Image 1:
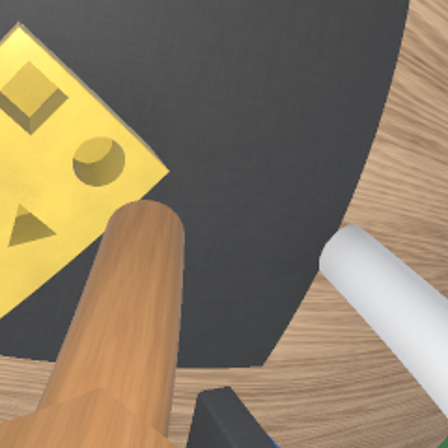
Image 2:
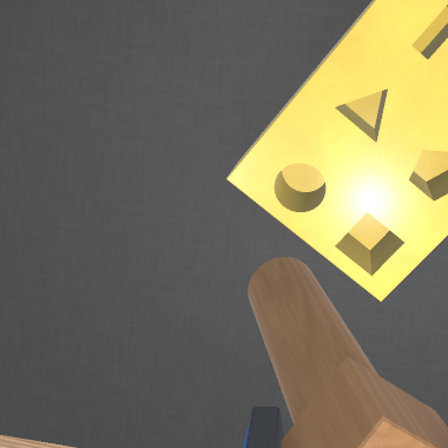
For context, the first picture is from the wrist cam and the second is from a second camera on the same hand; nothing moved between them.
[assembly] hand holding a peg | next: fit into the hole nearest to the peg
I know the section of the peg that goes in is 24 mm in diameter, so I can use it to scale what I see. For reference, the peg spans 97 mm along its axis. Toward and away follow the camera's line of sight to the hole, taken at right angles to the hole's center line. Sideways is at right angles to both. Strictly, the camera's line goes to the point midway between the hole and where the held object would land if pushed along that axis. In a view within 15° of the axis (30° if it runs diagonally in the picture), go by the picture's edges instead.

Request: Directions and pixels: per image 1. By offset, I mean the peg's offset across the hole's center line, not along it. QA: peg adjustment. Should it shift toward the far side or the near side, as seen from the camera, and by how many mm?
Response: Far side, 8.6 mm

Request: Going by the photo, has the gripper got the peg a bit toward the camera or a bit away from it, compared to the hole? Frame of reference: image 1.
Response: A bit toward the camera, 8.6 mm.

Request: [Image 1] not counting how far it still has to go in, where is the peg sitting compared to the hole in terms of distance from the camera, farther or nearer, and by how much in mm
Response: nearer, 8.6 mm

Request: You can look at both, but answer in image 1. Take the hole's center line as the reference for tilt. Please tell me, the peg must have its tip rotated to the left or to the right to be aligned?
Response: To the left.

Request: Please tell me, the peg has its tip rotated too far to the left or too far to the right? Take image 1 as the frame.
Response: Too far to the right.

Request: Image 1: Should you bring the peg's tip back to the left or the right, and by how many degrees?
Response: The left, 18°
